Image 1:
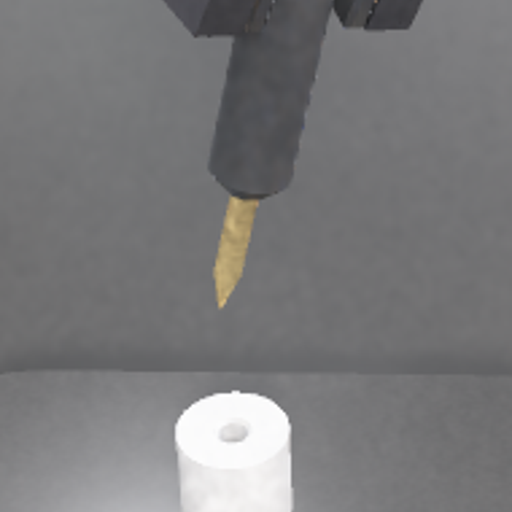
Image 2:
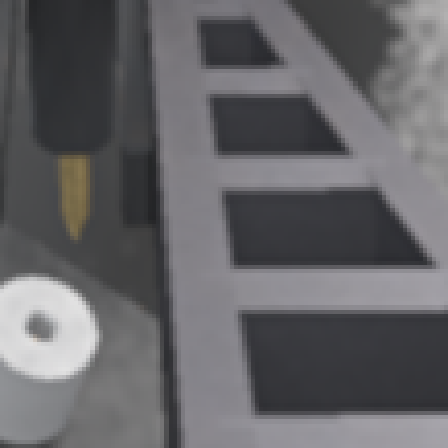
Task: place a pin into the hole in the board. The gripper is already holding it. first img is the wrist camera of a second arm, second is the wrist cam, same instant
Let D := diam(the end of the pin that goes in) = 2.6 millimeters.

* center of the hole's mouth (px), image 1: (232, 430)
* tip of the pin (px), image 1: (220, 307)
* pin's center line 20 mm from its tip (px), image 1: (259, 128)
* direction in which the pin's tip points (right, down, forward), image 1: [-0.20, 0.85, 0.48]
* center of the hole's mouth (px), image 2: (41, 326)
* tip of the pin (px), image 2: (75, 237)
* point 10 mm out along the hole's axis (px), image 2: (64, 259)
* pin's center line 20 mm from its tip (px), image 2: (72, 85)
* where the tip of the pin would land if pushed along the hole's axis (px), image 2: (41, 338)
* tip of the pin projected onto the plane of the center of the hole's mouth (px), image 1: (227, 422)

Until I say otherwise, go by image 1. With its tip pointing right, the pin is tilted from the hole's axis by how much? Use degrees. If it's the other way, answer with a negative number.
-13

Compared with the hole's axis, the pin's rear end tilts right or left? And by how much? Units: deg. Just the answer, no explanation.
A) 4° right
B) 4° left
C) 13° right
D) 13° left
C

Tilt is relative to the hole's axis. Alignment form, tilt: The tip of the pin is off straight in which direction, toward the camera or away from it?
The tip is off straight by 6° toward the camera.

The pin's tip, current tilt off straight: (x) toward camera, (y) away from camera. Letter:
x

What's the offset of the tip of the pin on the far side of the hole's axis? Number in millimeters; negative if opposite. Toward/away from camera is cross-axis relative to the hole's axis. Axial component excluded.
+1.2
